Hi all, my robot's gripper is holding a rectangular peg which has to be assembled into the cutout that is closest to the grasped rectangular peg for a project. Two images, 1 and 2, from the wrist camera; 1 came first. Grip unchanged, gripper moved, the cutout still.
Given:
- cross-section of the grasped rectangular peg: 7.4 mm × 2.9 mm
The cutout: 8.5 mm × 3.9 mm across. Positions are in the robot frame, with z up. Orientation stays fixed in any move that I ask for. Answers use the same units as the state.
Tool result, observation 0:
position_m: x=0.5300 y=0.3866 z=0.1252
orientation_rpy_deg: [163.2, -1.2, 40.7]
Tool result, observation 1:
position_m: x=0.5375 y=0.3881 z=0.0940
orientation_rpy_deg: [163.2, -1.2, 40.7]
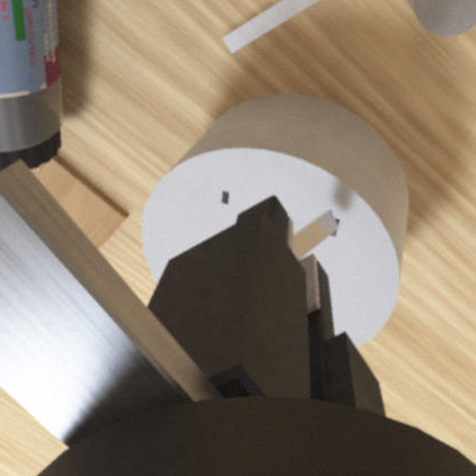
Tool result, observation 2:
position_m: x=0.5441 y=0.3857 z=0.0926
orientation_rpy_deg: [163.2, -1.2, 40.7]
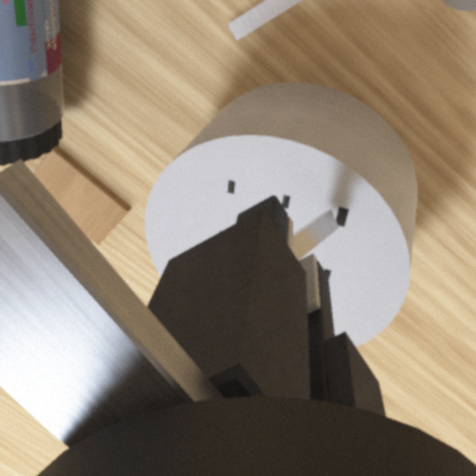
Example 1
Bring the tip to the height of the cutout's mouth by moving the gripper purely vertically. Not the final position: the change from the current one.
x=0.0000 y=0.0000 z=-0.0038
